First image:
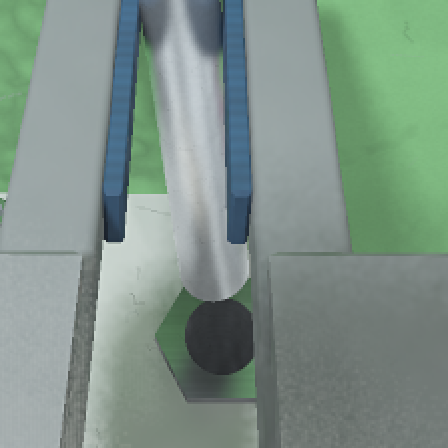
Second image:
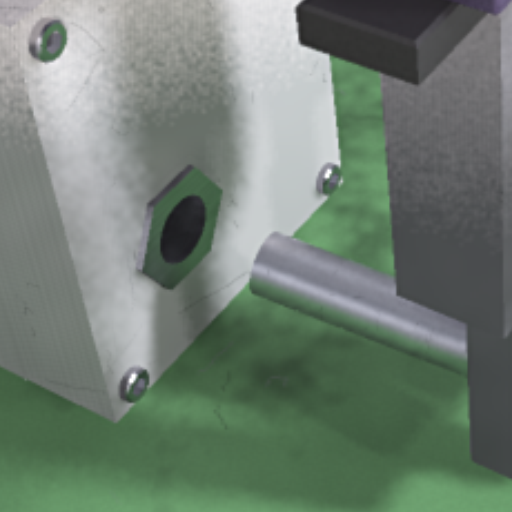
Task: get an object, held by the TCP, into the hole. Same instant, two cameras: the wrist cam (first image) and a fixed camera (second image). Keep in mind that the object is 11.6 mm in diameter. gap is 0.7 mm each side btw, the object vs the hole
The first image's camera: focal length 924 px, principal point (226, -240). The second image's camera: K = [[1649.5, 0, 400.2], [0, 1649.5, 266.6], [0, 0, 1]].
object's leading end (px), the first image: (214, 269)
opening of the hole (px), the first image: (222, 335)
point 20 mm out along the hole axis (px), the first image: (227, 267)
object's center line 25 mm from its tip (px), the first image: (200, 159)
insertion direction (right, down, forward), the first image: [-0.04, 0.86, 0.50]
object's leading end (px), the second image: (265, 262)
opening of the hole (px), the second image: (183, 229)
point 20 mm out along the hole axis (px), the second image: (276, 268)
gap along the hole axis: 16.1 mm
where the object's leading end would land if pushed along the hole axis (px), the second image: (191, 231)
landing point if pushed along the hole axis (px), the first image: (211, 322)

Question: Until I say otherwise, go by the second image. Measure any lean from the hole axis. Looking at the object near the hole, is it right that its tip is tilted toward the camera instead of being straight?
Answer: Yes

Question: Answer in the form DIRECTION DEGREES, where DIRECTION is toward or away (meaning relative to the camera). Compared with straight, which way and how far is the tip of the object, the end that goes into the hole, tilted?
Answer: toward 10

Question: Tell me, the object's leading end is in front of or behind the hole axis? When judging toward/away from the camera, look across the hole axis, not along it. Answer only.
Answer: behind

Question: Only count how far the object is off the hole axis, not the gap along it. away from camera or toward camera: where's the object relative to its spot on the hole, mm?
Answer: away from camera, 2.8 mm
